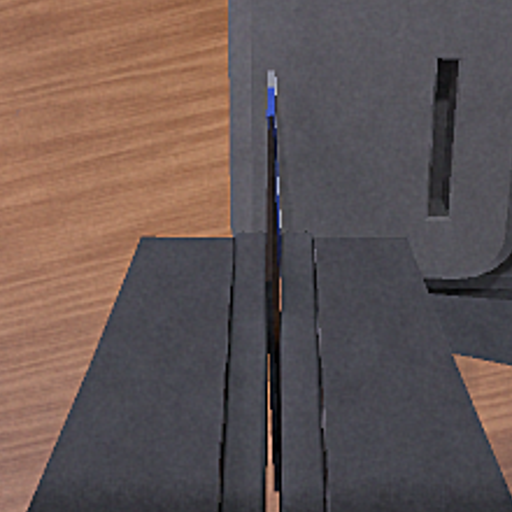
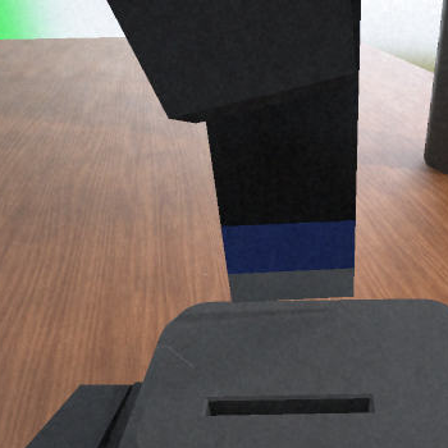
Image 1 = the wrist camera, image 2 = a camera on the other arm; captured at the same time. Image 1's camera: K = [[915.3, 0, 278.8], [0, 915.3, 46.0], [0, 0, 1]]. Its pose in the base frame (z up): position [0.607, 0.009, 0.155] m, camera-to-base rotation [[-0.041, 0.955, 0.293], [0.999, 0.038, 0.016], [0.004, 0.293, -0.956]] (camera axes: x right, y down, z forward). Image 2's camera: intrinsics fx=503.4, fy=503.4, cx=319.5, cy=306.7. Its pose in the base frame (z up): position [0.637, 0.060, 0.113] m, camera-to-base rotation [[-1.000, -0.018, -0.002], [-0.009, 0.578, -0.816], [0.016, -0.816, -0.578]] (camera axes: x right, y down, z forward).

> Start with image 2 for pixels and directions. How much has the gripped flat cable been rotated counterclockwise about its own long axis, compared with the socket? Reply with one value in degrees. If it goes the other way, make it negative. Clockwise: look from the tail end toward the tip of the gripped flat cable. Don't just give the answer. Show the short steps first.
Across its tip, its midline runs from [232, 301] to [353, 295]
Matched to the socket, that would run from [232, 300] to [353, 296]
So it's rolled about 2° counterclockwise
Answer: 2

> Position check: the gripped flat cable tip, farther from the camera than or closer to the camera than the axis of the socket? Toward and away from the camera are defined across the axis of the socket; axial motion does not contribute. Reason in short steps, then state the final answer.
Image 2: tip at [292, 298], socket at [288, 404]
Image 1: tip at [274, 146], socket at [443, 141]
Let g be the gap along the axis, d the offset away from image 2's camera, and s the offset to the right in image 2
s ≈ 0.9 mm
In image 2 it looks 12.6 mm out along the axis: 0.69 g + 0.72 d - 0.01 s = 12.6
In image 1 it looks -14.3 mm across the axis (right is positive): -0.93 d + 0.37 s = -14.3
Solving: g = 1.9 mm, d = 15.7 mm
Answer: farther

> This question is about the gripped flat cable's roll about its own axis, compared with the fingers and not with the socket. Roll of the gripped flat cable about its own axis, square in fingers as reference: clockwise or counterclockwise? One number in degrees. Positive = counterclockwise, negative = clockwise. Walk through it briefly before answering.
Across its tip, its midline runs from [232, 301] to [353, 295]
Square in the fingers, that would run from [232, 300] to [353, 296]
So it's rolled about 2° counterclockwise
Answer: 2

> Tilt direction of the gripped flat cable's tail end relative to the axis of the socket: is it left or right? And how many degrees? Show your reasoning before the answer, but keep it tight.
Tip at [292, 298]
20 mm back along its center line: [283, 129]
If it were straight, that would be at [286, 129]
The difference has a component of 3.7 px left
At about 10.25 px/mm, that's 3.7 / 10.25 = 0.4 mm
Its tail end leans asin(0.4 / 20) = 1° that way, so its tip points right
Answer: 1 deg left
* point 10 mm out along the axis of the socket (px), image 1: [464, 190]
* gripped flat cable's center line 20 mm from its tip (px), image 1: [273, 267]
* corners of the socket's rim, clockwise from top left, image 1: [438, 59], [459, 59], [448, 217], [428, 217]
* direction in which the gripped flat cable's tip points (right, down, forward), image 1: [0.00, -0.32, 0.95]
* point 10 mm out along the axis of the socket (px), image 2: [284, 322]
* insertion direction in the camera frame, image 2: [0.00, 0.82, 0.58]
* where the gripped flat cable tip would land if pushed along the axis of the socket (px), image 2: [293, 310]
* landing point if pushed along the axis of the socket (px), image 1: [274, 138]

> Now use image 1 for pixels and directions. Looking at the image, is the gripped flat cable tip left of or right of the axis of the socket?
left

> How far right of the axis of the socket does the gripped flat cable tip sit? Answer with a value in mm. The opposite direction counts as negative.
-15.3
